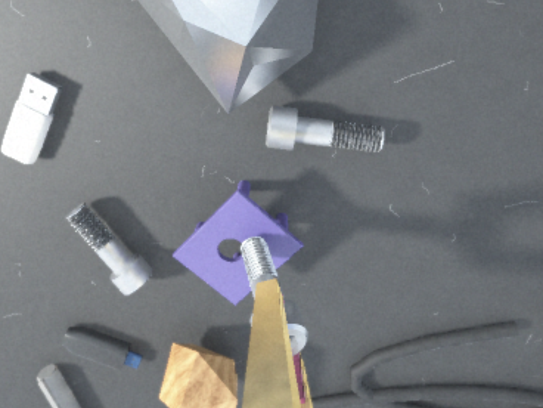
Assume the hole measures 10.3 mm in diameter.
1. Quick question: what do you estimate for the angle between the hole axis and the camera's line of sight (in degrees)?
34
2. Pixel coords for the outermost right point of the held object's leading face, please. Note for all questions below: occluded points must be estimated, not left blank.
(266, 245)
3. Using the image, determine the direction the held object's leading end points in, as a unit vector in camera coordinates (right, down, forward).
[-0.20, -0.50, 0.84]
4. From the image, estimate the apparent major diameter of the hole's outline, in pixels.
27
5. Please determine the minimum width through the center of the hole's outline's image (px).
23
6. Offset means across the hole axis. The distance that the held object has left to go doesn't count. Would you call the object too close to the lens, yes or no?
Yes
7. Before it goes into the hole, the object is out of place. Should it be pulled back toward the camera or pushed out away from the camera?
Pushed out
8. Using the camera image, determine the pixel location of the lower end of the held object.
(253, 246)
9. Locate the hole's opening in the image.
(230, 250)
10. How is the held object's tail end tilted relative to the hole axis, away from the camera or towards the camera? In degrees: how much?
8 deg away
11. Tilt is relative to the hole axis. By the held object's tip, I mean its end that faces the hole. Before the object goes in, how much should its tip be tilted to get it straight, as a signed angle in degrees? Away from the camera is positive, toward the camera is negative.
+8°
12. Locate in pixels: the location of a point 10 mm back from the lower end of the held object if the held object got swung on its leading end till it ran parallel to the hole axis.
(251, 261)
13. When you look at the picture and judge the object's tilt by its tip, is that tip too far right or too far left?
The tip is too far left.
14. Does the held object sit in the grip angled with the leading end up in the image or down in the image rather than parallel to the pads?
Up
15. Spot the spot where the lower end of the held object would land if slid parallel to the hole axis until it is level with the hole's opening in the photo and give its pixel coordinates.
(253, 243)
